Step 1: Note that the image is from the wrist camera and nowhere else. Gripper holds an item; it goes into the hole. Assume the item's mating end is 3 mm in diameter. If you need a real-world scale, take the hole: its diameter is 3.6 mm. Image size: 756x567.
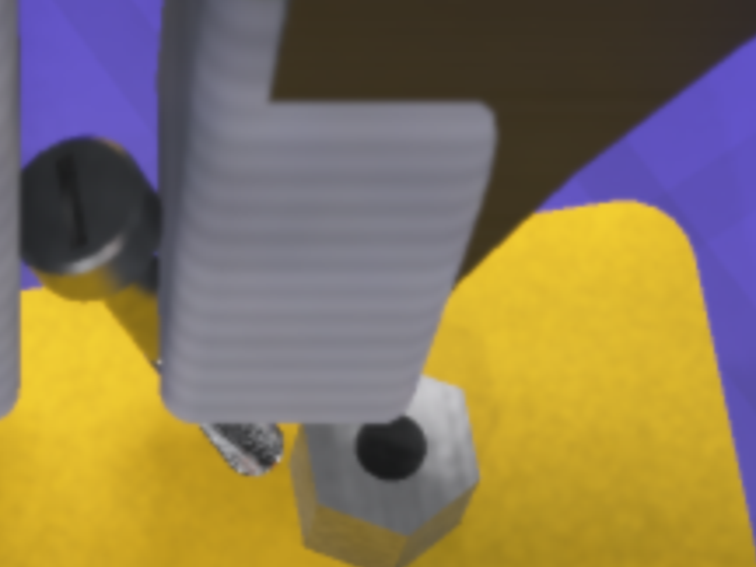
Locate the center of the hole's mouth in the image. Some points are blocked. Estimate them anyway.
x=390, y=446
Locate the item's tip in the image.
x=255, y=448
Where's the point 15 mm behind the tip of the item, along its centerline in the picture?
x=159, y=319
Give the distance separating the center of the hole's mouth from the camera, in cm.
12.4 cm
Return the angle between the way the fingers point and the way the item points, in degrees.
20.8°
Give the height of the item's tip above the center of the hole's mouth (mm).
2.1 mm
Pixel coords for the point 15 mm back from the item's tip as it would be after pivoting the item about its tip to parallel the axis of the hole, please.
x=286, y=310
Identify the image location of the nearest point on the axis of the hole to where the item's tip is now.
x=397, y=429
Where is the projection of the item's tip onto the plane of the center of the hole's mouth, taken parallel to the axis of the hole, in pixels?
x=252, y=465
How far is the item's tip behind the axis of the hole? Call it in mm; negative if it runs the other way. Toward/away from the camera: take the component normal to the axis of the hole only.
-2.9
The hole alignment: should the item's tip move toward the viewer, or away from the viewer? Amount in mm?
Away, 2.9 mm
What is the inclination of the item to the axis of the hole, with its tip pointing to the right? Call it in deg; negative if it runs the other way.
20.0
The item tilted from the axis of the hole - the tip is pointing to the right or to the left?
Right
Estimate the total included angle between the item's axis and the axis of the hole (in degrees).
20.8°
